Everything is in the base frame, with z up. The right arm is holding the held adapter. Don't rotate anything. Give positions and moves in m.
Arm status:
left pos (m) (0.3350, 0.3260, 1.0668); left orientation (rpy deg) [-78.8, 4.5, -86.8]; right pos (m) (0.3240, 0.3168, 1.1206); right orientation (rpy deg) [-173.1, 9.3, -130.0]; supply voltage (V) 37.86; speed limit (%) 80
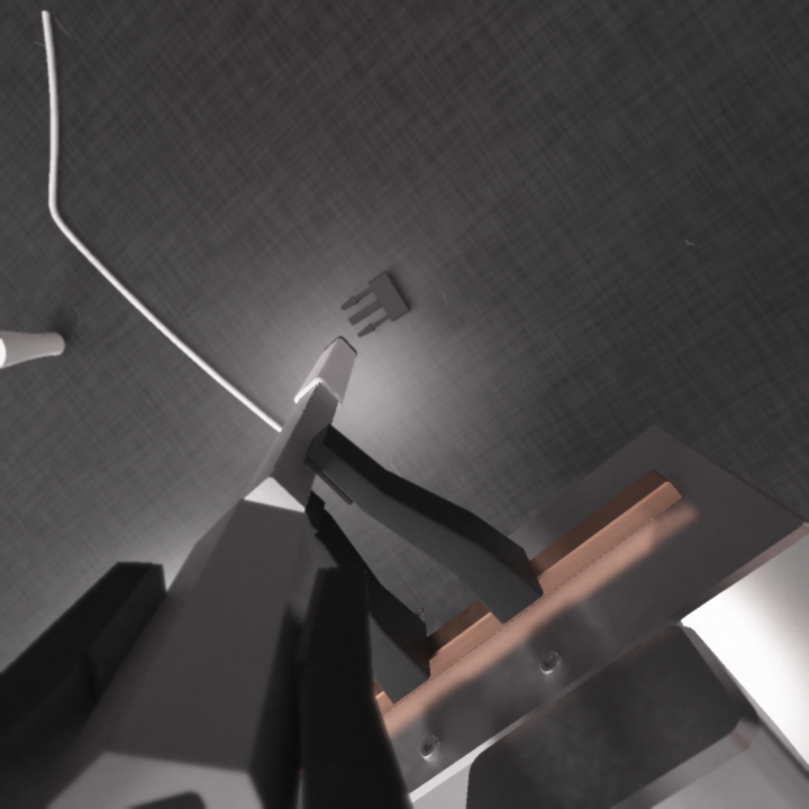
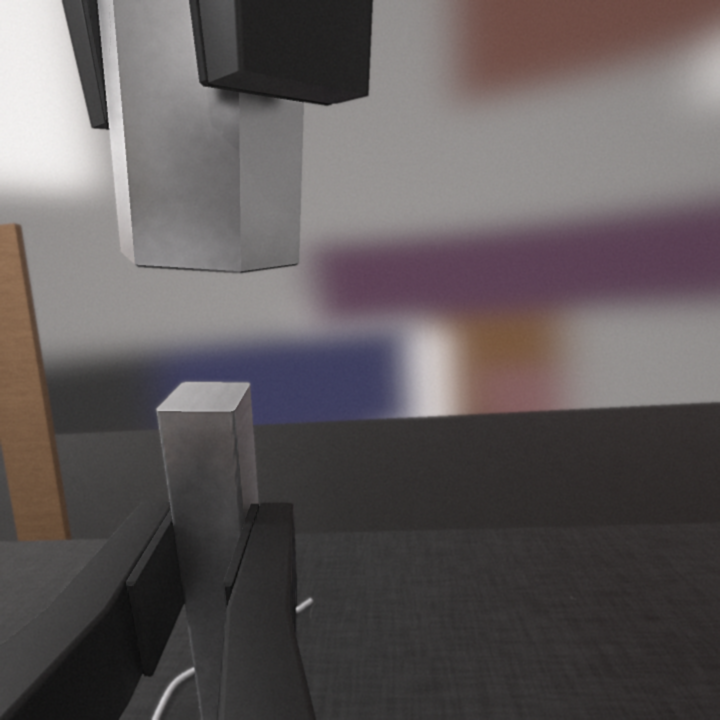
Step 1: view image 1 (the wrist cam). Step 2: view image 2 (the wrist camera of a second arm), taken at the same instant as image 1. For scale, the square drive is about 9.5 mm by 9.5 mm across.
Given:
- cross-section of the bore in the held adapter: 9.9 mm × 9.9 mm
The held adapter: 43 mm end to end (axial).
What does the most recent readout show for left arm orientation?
[-78.8, 4.5, -86.8]

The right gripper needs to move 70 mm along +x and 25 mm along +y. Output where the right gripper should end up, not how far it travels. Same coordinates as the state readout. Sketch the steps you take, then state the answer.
Now at (0.3240, 0.3168, 1.1206)
Move by (0.0700, 0.0250, 0.0000)
x: 0.3240 + 0.0700 = 0.3940
y: 0.3168 + 0.0250 = 0.3418
z: 1.1206 + 0.0000 = 1.1206
Final answer: (0.3940, 0.3418, 1.1206)
